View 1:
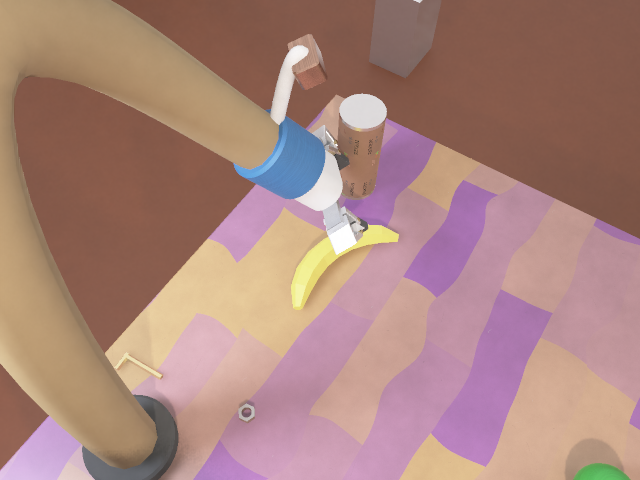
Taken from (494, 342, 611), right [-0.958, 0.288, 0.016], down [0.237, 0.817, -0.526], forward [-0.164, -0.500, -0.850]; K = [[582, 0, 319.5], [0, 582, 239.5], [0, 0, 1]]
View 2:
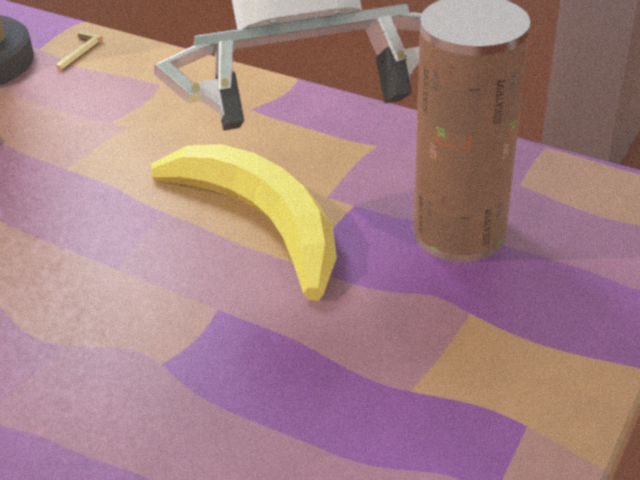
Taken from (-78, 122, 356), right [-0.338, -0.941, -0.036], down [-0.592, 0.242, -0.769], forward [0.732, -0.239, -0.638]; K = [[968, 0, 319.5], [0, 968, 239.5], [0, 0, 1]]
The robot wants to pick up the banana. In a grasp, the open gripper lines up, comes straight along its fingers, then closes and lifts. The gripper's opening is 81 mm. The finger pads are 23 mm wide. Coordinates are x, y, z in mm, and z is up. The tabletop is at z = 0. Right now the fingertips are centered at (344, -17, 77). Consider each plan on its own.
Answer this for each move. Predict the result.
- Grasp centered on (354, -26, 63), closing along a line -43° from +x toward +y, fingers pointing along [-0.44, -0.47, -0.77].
The fingers miss it, and close on air.
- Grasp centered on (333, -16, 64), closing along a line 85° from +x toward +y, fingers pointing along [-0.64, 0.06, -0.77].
A finger hits the can on the way in.
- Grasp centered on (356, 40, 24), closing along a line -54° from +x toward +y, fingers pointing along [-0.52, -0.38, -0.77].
A finger hits the banana on the way in.
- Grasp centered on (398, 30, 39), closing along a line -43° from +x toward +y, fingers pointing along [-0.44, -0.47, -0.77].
The fingers miss it, and close on air.
